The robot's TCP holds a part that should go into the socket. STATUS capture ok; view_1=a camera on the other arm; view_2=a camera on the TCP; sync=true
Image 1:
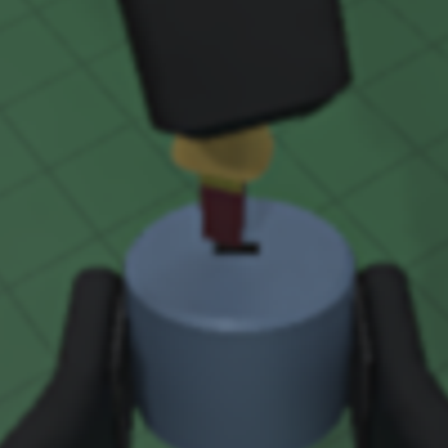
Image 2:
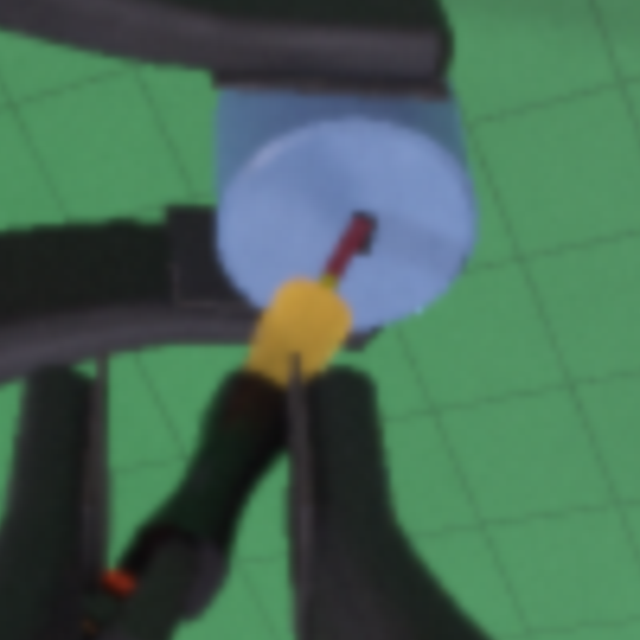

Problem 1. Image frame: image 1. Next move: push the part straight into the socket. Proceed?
No. Tilt the part's rear end 21° further from the camera, pivoting on its leading end. Roll it 16° anticlockwise, as seen from its rear end. Move the part 1 mm to the right and 1 mm further from the camera. Then guide it straight in.
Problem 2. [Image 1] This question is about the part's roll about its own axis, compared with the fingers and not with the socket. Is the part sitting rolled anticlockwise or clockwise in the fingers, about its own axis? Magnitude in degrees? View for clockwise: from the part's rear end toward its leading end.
Unclear from this view: probably between 45° clockwise and 12° clockwise. A closer look or another angle would help.
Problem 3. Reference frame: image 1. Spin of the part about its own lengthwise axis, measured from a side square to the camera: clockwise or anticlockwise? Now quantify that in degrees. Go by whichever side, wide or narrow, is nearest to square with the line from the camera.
Can't tell exactly from this view: probably between 21° clockwise and 25° anticlockwise. A closer look or another angle would help.
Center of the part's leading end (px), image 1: (223, 237)
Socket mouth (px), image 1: (237, 248)
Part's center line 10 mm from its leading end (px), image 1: (222, 168)
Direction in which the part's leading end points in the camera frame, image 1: [0.00, 0.59, 0.81]
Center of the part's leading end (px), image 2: (352, 235)
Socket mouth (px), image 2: (361, 234)
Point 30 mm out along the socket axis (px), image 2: (392, 494)
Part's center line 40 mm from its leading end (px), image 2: (173, 567)
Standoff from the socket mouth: 2 mm
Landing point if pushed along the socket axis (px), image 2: (350, 220)
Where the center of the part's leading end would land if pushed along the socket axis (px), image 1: (223, 254)
